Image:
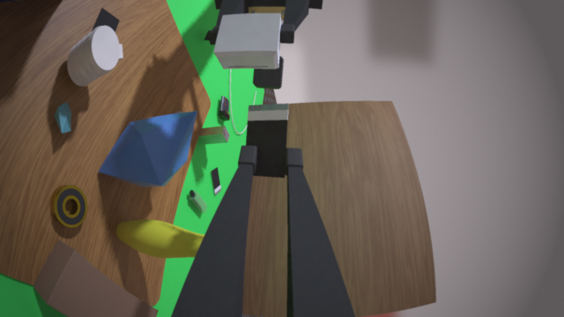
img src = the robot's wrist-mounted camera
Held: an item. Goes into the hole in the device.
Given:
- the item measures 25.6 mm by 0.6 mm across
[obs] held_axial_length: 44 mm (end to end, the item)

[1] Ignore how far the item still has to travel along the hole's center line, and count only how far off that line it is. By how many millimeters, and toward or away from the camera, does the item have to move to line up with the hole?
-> 4 mm away from the camera.
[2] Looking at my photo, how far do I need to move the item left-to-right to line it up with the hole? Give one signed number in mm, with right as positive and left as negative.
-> -15 mm
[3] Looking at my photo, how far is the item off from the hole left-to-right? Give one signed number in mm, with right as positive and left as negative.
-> +15 mm
